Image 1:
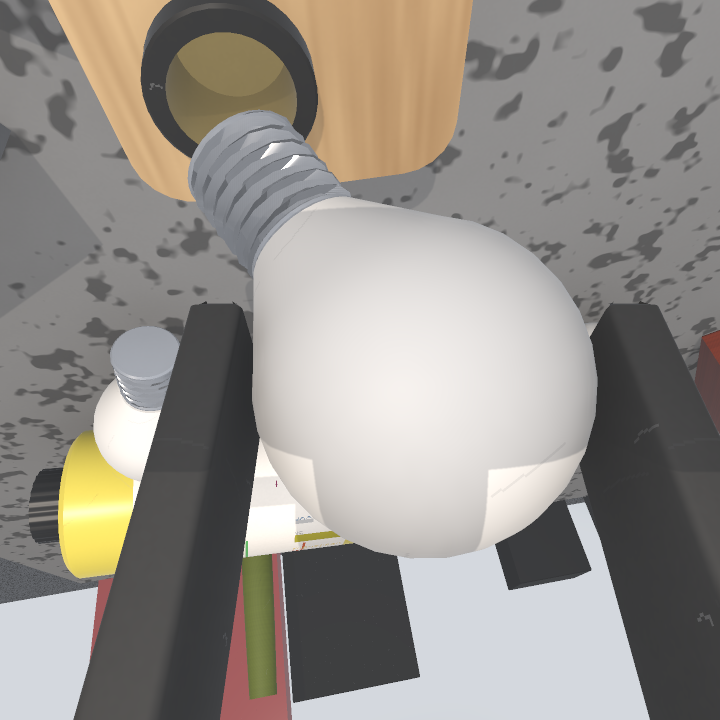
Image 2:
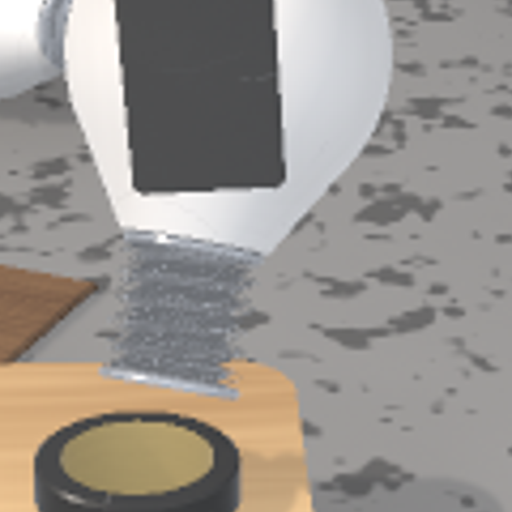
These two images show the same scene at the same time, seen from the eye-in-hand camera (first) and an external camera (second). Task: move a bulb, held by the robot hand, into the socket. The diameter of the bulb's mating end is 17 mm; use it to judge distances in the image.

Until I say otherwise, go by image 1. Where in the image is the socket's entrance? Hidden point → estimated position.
(233, 101)
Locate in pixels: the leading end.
(242, 162)
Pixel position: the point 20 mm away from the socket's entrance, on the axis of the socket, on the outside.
(237, 195)
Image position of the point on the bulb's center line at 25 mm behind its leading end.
(348, 295)
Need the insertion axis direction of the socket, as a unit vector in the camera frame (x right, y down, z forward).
[-0.17, -0.83, 0.53]
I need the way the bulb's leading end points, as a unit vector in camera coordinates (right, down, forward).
[-0.59, -0.76, 0.27]
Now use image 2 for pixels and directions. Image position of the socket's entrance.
(137, 457)
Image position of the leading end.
(168, 388)
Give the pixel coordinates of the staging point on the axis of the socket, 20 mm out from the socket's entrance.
(134, 300)
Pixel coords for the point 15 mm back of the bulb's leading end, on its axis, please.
(191, 259)
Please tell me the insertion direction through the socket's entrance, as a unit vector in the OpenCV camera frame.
[-0.03, 0.89, 0.46]
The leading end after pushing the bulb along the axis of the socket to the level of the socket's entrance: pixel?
(169, 456)
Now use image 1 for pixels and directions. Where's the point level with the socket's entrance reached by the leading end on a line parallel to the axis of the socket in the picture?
(240, 125)
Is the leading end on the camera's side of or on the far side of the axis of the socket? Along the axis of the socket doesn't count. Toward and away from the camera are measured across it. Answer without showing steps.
far side
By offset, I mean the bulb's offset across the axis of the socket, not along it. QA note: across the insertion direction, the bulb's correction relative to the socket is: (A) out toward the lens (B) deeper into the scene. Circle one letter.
A
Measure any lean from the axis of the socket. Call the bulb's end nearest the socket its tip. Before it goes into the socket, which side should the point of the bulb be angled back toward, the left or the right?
It should be angled back toward the right.
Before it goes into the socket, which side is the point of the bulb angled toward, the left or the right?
It's angled toward the left.
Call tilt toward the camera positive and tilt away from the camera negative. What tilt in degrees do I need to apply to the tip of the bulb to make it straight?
-7°
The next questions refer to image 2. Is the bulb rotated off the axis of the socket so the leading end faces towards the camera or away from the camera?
towards
